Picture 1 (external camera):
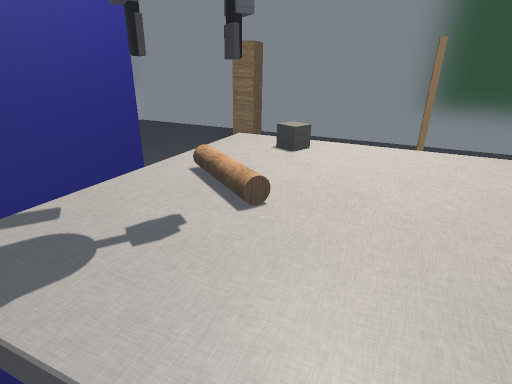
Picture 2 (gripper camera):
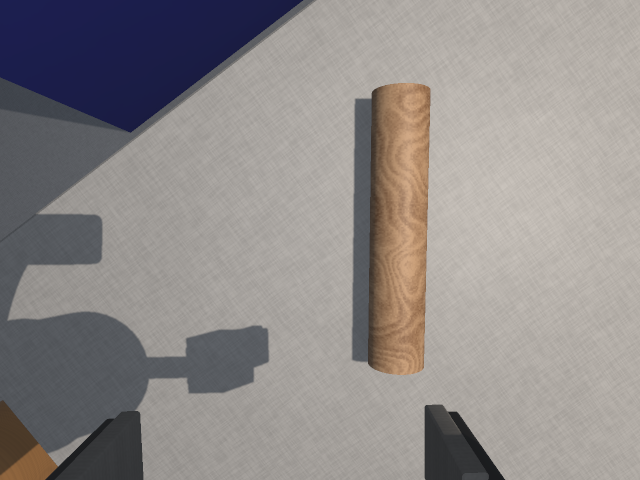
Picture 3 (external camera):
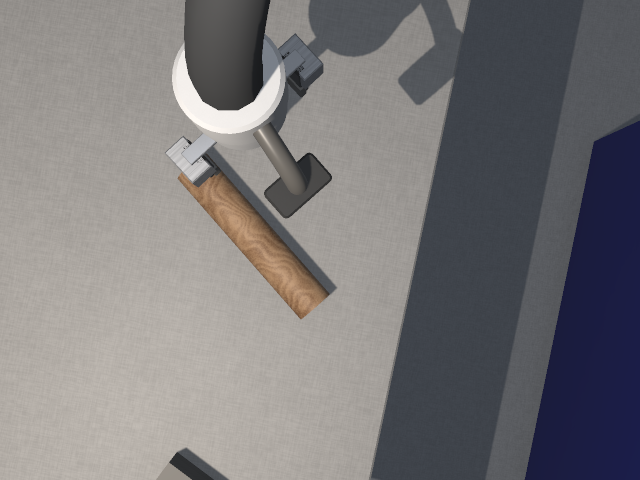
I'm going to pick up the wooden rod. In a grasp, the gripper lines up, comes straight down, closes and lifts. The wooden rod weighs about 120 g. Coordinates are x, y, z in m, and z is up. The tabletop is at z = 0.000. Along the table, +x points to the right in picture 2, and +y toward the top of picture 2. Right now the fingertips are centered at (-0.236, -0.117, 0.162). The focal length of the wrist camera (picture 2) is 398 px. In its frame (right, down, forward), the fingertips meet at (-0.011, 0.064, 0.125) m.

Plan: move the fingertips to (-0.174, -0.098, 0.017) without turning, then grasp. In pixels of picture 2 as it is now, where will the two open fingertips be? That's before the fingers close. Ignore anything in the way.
(329, 292) and (459, 290)

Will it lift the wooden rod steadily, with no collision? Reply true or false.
true

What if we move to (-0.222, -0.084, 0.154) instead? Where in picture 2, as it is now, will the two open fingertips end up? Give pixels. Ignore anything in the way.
(192, 336) and (460, 331)

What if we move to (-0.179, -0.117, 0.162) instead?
(325, 447) and (605, 441)

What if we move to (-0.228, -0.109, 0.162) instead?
(167, 423) and (449, 417)
